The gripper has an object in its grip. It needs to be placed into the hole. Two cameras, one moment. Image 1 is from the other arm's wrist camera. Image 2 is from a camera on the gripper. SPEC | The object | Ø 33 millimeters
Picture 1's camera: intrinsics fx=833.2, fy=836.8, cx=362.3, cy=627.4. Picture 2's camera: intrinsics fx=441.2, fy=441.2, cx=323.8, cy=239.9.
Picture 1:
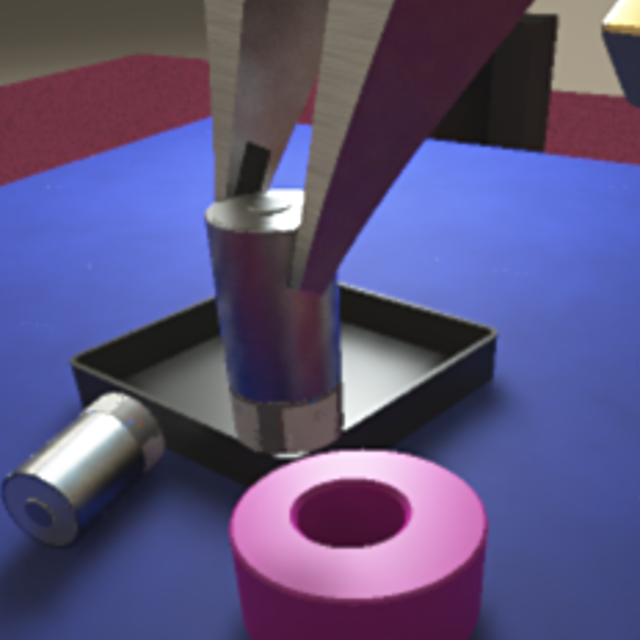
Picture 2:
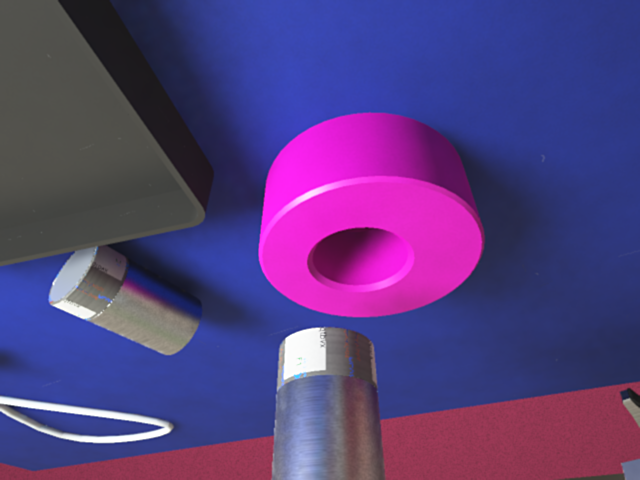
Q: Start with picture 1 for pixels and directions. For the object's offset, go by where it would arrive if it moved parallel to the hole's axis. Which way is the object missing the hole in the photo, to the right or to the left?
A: It's missing it to the left.
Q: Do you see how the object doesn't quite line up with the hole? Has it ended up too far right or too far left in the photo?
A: It's ended up too far left.
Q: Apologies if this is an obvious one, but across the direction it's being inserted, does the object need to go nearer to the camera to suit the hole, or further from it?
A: nearer
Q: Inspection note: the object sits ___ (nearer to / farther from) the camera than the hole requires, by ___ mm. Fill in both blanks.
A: Farther from, 5 mm
